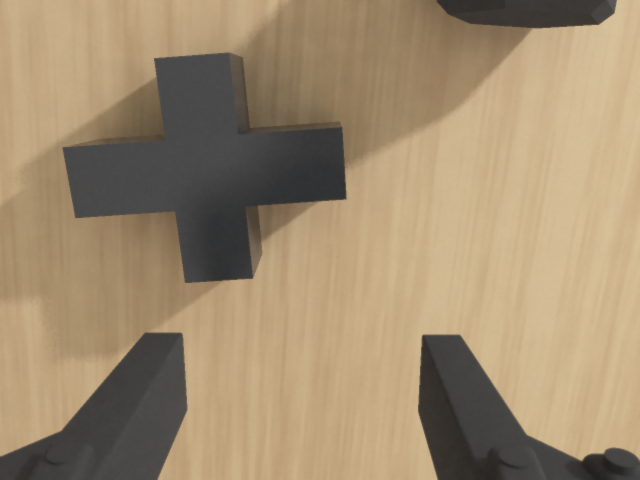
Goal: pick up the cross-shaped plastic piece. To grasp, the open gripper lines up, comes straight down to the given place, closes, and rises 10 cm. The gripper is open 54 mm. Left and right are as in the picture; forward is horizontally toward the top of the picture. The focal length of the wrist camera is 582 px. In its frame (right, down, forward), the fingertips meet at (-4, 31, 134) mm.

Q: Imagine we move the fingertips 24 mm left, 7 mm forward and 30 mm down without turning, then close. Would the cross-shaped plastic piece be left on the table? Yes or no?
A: Yes

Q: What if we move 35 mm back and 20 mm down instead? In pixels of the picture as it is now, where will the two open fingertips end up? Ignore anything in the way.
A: (209, 453) and (402, 455)

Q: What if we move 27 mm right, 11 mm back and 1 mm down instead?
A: (301, 413) and (530, 415)
